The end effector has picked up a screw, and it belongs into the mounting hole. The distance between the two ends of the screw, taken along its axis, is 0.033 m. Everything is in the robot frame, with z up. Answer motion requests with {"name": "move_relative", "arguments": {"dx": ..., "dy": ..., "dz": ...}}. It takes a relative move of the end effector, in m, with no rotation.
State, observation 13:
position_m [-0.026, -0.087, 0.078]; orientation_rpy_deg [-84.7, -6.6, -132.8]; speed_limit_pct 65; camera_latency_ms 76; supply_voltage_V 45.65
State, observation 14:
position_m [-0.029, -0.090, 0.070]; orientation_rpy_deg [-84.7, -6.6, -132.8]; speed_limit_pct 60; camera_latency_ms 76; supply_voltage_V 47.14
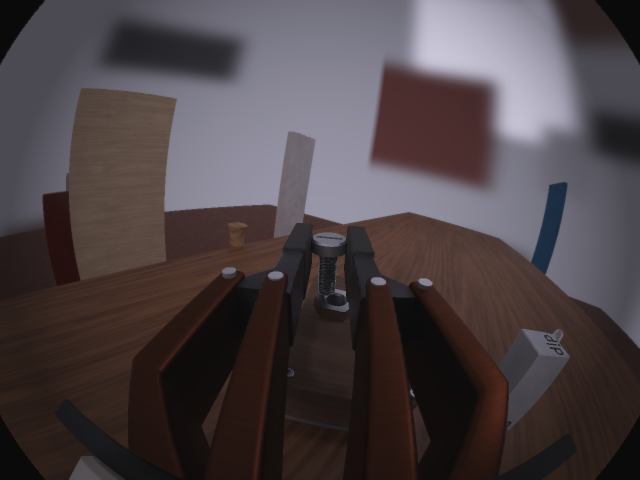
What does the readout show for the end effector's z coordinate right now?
0.070

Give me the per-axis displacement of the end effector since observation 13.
[-0.003, -0.003, -0.008]

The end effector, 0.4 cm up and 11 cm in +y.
{"name": "move_relative", "arguments": {"dx": 0.000, "dy": 0.110, "dz": 0.004}}
